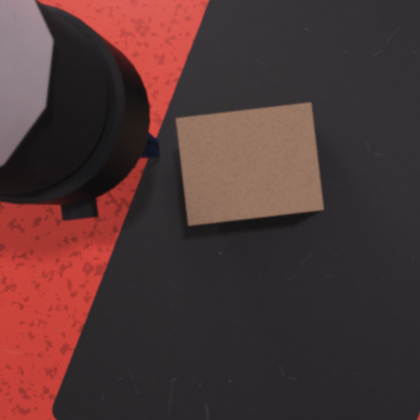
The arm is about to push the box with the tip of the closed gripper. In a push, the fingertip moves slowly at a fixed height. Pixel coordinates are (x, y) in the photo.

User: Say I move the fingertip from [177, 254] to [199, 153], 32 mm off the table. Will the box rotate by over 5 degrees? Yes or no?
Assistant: Yes
